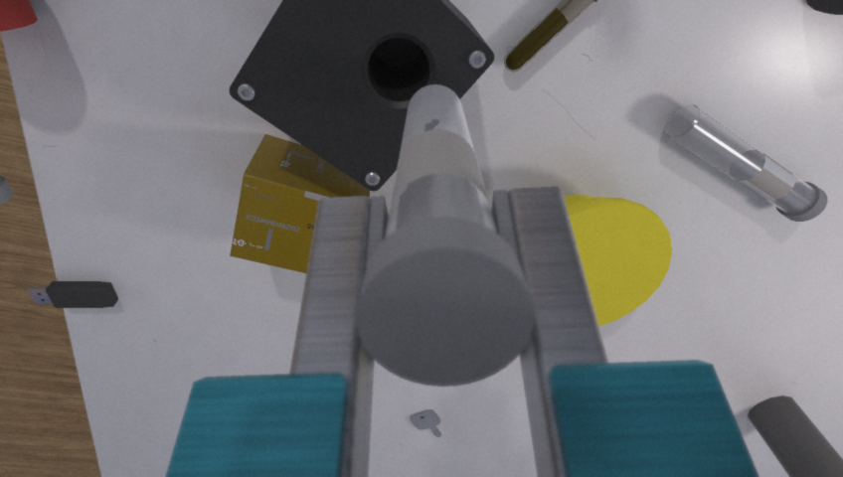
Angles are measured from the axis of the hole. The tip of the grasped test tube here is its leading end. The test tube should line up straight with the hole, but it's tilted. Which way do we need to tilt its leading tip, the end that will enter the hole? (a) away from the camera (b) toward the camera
b

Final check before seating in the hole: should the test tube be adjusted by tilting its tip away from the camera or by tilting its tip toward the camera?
It should be adjusted by tilting its tip 7.5° toward the camera.

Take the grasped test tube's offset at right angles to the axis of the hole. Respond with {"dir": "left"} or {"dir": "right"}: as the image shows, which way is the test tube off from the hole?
{"dir": "right"}

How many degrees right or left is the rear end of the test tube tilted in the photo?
3.3° left.

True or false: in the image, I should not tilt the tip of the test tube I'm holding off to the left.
False

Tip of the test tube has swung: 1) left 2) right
2

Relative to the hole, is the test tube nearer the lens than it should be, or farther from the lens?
Farther

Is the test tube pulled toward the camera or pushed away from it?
pushed
